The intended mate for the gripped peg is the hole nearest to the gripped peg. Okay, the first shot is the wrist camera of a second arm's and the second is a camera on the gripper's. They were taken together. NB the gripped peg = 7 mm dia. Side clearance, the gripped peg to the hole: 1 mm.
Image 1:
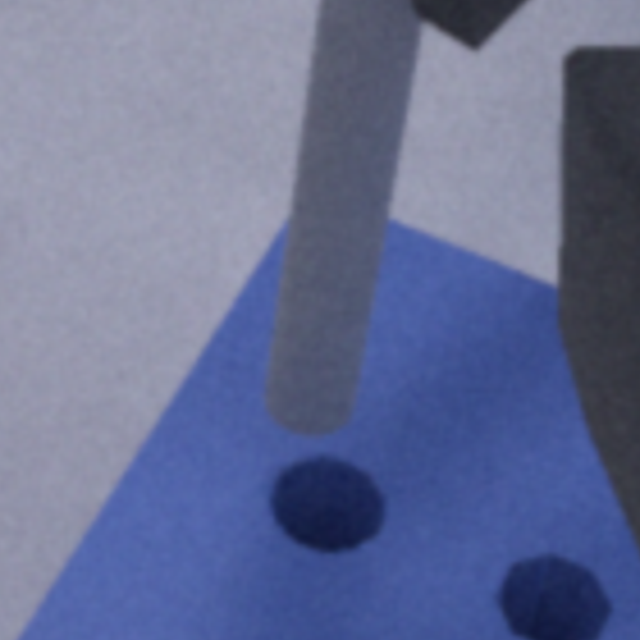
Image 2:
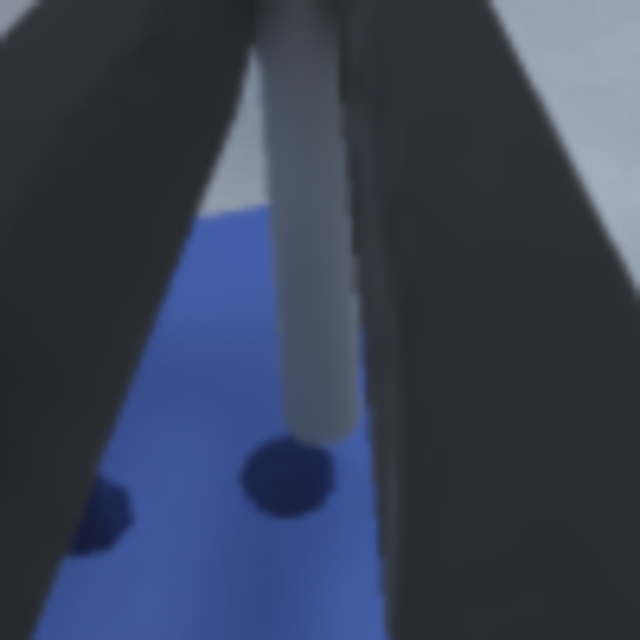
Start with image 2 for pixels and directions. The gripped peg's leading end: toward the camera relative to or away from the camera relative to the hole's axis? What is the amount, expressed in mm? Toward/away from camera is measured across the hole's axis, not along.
Toward, 0.8 mm

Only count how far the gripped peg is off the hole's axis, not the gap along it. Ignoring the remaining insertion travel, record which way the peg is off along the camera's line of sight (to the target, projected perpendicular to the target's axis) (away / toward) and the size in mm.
Toward, 0.8 mm
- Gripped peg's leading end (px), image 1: (309,399)
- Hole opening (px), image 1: (327,502)
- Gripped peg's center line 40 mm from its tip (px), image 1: (369,26)
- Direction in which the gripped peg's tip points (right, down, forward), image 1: [-0.06, 0.69, 0.72]
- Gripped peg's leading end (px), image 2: (321,413)
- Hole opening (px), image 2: (288,474)
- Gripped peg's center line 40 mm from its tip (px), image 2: (304,85)
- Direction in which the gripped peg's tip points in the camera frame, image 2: [0.03, 0.80, 0.60]
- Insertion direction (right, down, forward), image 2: [0.03, 0.80, 0.60]
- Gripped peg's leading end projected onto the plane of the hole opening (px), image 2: (325,479)
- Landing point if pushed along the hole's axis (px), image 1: (297,474)

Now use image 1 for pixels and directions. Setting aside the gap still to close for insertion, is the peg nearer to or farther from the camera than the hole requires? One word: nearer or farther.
farther

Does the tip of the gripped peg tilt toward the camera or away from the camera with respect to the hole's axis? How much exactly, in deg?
0°
